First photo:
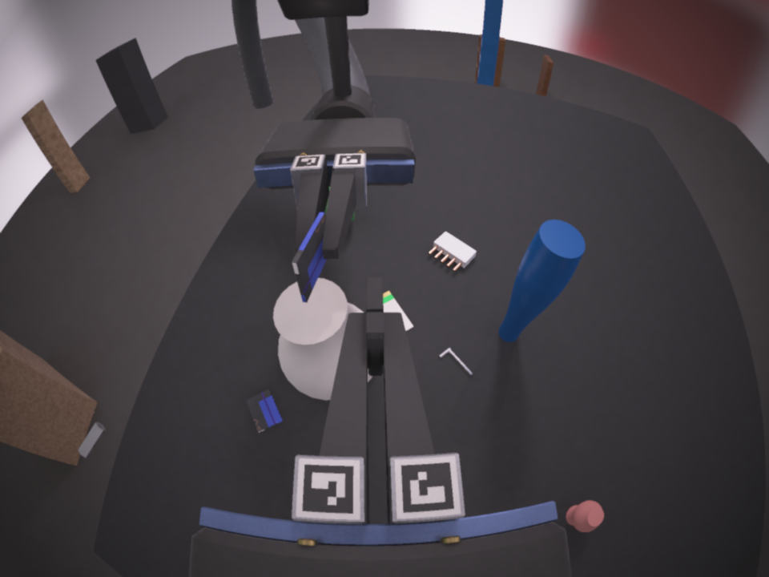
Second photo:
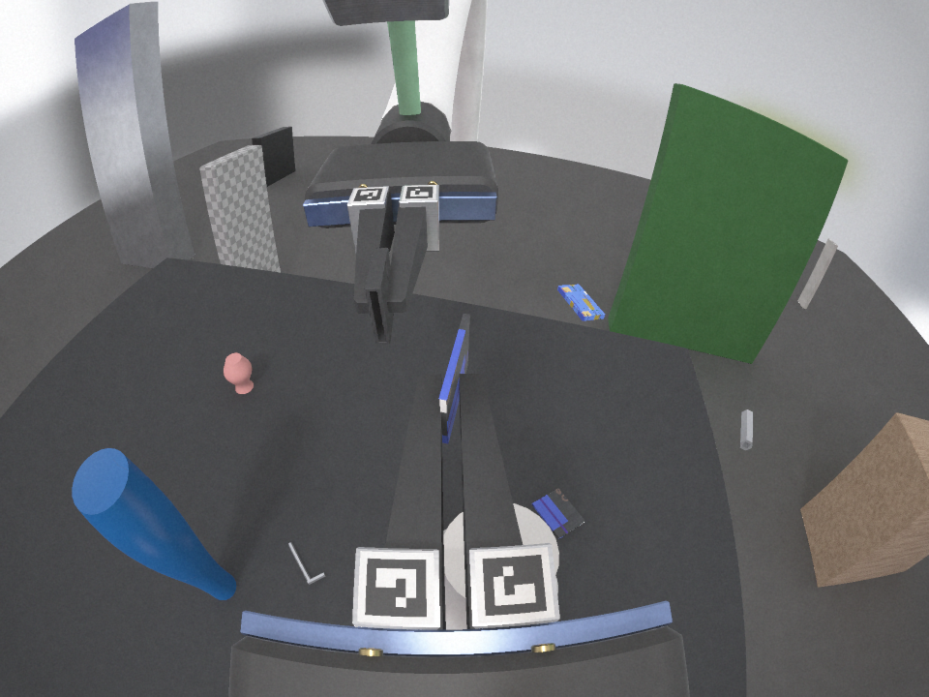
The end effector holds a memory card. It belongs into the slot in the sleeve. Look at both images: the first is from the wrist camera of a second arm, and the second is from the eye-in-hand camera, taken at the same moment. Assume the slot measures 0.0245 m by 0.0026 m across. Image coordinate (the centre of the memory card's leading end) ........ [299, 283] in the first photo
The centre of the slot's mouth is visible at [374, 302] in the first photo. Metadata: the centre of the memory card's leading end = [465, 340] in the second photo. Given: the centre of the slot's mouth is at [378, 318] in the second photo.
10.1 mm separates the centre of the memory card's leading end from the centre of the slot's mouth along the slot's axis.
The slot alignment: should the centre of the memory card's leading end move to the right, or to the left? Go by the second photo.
Left
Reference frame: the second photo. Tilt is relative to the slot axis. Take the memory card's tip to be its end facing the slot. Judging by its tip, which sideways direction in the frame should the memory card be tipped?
Left
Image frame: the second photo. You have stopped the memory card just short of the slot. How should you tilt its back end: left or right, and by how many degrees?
Right, 13°
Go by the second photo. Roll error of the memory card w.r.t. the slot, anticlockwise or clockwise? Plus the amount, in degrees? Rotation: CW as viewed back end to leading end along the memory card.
0°
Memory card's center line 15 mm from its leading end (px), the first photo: [312, 258]
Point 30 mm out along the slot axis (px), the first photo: [374, 248]
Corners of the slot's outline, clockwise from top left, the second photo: [369, 291], [376, 291], [386, 342], [379, 342]
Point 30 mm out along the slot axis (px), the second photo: [367, 390]
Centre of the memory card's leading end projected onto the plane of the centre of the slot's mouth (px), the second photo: [464, 318]
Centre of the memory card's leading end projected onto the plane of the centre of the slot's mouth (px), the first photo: [295, 303]
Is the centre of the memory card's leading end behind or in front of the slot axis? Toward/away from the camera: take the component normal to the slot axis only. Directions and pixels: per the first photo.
Behind
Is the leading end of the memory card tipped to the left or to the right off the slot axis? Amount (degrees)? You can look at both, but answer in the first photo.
Left, 13°
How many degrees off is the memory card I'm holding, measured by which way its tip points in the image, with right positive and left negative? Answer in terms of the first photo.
-13°
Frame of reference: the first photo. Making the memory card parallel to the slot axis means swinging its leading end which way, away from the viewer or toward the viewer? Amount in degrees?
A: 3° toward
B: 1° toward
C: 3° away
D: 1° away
A
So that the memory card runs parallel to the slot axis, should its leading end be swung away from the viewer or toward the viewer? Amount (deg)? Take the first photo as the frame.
Toward, 3°
